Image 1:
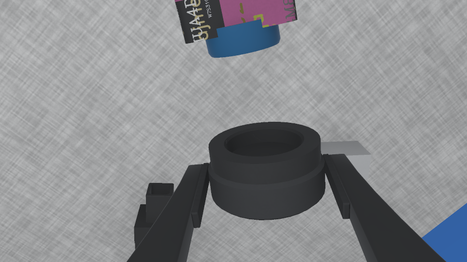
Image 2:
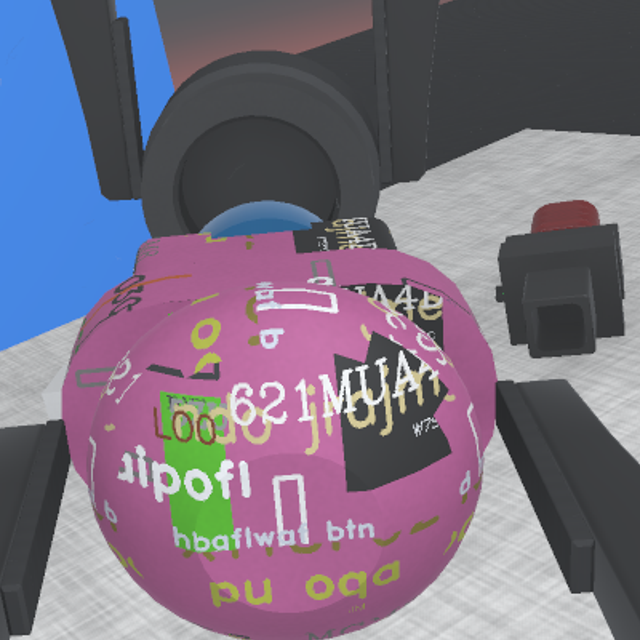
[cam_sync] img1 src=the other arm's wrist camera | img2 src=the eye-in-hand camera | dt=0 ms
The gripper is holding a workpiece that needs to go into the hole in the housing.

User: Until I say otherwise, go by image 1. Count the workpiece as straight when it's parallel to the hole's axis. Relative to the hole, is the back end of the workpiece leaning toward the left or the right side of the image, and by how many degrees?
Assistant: Toward the left side, 6 degrees
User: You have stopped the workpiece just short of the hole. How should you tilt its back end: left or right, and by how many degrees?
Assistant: Right, 6°
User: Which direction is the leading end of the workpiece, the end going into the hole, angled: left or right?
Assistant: right
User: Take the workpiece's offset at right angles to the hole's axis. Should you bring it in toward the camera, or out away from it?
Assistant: In toward the camera
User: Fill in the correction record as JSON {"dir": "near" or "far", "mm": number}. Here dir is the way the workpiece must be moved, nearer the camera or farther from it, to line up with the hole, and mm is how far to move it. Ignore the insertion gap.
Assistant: {"dir": "near", "mm": 1.8}
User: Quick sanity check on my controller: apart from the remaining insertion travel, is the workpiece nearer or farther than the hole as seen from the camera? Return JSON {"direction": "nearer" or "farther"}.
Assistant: {"direction": "farther"}
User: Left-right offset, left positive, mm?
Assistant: 4.4 mm
